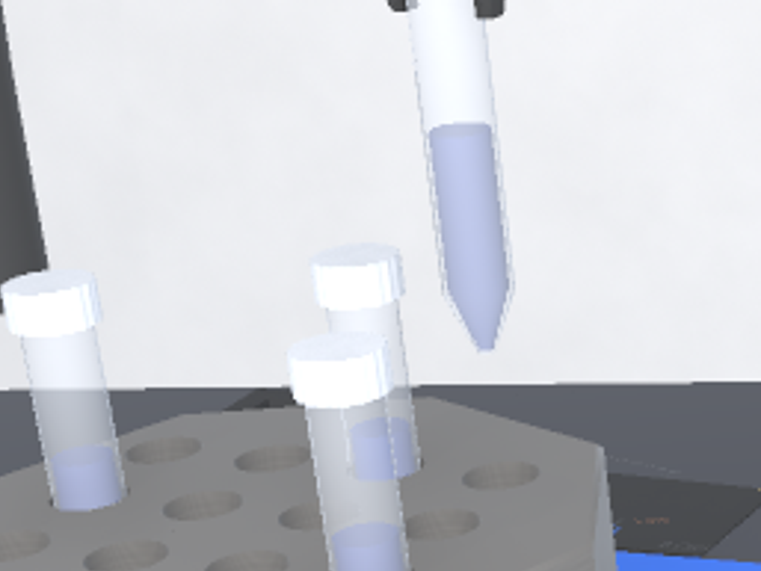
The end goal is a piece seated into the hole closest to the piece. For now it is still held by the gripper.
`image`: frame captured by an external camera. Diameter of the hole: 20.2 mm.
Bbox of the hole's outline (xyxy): [461, 461, 540, 490]
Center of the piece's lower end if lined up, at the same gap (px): [485, 353]
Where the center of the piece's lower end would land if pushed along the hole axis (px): [501, 474]
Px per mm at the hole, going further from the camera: 1.4
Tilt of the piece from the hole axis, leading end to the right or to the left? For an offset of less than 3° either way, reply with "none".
none
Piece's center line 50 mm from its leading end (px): [463, 158]
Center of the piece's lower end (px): [486, 351]
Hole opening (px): [501, 475]
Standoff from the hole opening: 33.4 mm
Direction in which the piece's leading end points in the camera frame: [0.03, 0.92, 0.40]
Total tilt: 0°
